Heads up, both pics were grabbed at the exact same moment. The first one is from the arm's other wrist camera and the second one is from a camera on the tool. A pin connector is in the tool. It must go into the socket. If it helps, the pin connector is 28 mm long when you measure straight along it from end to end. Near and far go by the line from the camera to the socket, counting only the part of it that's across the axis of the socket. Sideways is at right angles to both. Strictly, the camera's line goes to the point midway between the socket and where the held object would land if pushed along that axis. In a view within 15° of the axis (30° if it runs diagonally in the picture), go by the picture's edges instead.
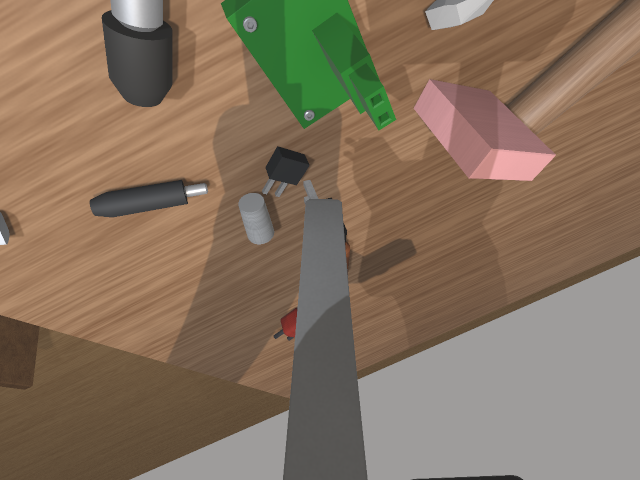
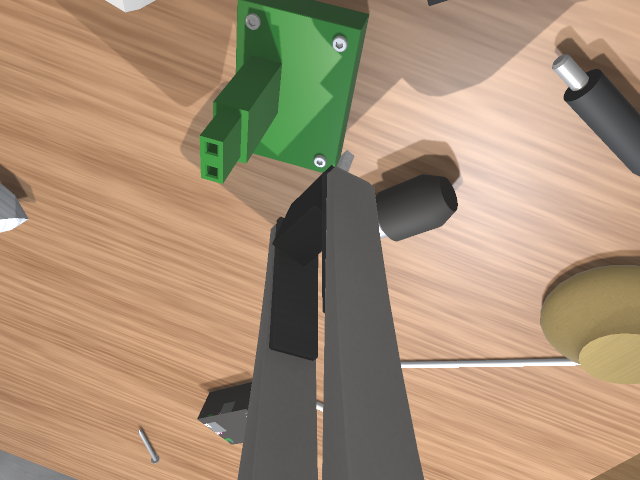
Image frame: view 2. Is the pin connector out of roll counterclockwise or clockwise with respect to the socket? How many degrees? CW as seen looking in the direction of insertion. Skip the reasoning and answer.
clockwise, 28°
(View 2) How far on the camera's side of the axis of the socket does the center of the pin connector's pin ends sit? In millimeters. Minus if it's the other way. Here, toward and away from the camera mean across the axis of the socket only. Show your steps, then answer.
View 2: leading end at (338, 164), socket at (211, 160)
View 1: leading end at (307, 190), socket at (381, 109)
Let g be the gap along the axis, d the offset away from view 2's camera, and s the offset to the right in view 2
s ≈ 29.4 mm
In view 2 it looks -17.6 mm out along the axis: 0.69 g + 0.71 d - 0.1 s = -17.6
In view 1 it looks 5.9 mm out along the axis: 0.68 g - 0.64 d - 0.34 s = 5.9
Solving: g = 2.1 mm, d = -22.6 mm
=> 22.6
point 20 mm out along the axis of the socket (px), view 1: (408, 149)
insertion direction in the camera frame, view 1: [-0.31, -0.78, 0.54]
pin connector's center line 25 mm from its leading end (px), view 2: (311, 230)
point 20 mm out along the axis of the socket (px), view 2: (179, 205)
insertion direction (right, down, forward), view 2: [0.26, -0.67, 0.70]
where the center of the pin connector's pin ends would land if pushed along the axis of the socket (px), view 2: (340, 160)
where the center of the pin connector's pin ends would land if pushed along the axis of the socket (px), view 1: (305, 187)
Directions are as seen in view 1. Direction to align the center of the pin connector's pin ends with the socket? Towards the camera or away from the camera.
towards
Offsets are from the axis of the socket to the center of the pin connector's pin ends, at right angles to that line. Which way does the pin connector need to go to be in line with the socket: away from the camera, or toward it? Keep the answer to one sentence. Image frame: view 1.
It needs to go toward the camera.
